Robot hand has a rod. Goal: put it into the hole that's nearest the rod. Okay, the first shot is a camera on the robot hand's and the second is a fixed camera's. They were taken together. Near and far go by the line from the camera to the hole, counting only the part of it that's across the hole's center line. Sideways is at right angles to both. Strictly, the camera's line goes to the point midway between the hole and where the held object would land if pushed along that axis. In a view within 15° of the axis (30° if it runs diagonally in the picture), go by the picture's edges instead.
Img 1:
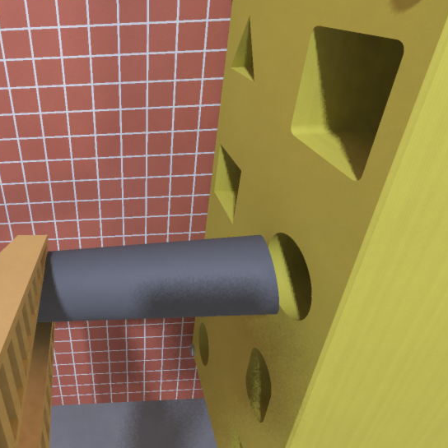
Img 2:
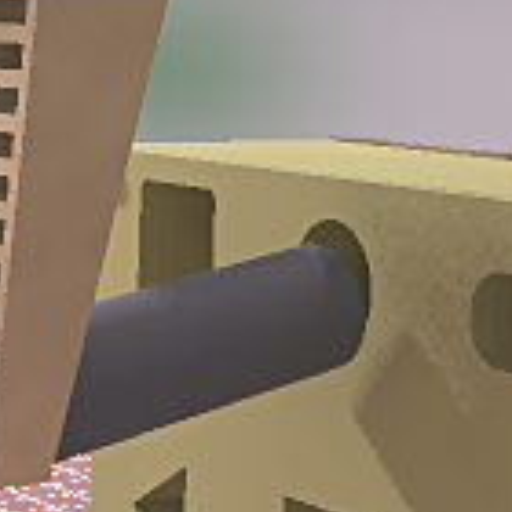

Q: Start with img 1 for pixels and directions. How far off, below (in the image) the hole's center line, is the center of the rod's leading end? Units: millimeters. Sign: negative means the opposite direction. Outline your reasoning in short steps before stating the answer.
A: Tip at [267, 273], hole at [286, 274]
Gap along the axis ≈ 4.1 mm
Pushed straight in, it lands at [280, 272]
Its miss has a component of 2.7 px toward the top of the picture
Scale that way ≈ 3.55 px/mm
Offset = 2.7 / 3.55 = 0.8 mm
Answer: -0.8
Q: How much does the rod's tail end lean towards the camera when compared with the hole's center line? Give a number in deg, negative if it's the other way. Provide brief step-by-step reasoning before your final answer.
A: If it were straight, the rod would be seen about 67° from end-on
It's seen about 80° from end-on
Its tail end leans 80 - 67 = 13° further from the camera, so its tip points nearer to the camera
Answer: -13
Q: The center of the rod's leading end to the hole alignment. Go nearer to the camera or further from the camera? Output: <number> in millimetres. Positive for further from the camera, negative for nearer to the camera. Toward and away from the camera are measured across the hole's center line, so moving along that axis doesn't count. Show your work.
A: Img 1: tip at [267, 273], hole at [286, 274]
Img 2: tip at [319, 306], hole at [331, 286]
Let g be the gap along the axis, d the offset away from img 1's camera, and s the offset downward in img 1
s ≈ -0.8 mm
In img 1 it looks 5.3 mm out along the axis: 0.9 g + 0.44 d = 5.3
In img 2 it looks 3.4 mm across the axis (down is positive): 0.79 d - 0.61 s = 3.4
Solving: g = 4.1 mm, d = 3.7 mm
Answer: -3.7
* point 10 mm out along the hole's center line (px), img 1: [253, 276]
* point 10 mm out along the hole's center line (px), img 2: [286, 289]
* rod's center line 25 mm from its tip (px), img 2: [218, 337]
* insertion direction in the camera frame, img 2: [0.81, 0.01, 0.58]
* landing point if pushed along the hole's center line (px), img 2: [337, 305]
